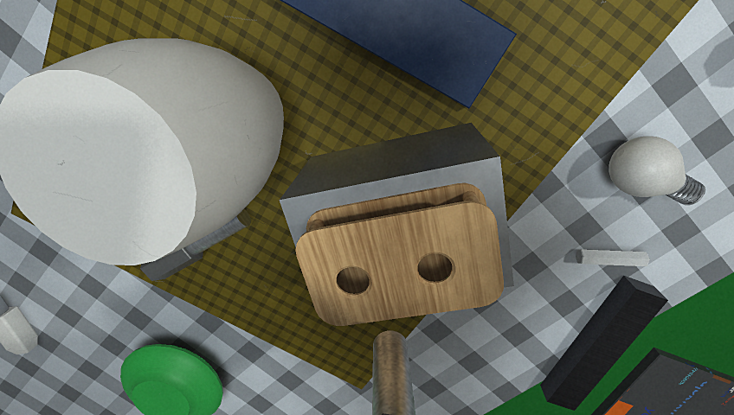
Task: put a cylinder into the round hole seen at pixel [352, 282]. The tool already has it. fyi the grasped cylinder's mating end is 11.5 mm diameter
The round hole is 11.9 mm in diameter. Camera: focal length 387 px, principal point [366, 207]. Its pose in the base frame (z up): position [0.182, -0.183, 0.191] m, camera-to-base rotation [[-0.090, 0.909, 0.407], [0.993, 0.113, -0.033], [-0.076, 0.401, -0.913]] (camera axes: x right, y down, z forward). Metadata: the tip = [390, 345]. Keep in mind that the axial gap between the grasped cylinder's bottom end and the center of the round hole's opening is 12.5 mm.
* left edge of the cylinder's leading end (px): [373, 343]
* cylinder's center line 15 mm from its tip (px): [391, 376]
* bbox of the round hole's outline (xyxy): [335, 268, 369, 296]
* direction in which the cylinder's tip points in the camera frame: [0.02, -0.29, 0.96]
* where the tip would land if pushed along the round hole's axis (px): [390, 320]
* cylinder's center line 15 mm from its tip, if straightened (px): [389, 381]
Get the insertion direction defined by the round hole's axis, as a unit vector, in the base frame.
[0.00, 0.00, -1.00]
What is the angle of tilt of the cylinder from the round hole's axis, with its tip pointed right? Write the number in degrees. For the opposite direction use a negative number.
-2
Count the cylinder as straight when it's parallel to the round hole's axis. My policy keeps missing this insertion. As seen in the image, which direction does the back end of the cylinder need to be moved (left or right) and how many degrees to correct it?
Left, 2 degrees
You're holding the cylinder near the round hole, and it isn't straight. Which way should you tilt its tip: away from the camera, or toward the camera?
toward
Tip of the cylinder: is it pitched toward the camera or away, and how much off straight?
Away, 7°
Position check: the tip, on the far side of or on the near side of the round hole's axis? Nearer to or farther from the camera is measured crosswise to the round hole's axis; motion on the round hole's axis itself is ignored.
far side
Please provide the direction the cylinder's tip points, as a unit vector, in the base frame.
[0.12, -0.04, -0.99]
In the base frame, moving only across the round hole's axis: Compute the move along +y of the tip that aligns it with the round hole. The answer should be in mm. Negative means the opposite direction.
-15.3
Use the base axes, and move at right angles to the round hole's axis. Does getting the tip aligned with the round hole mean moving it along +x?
no
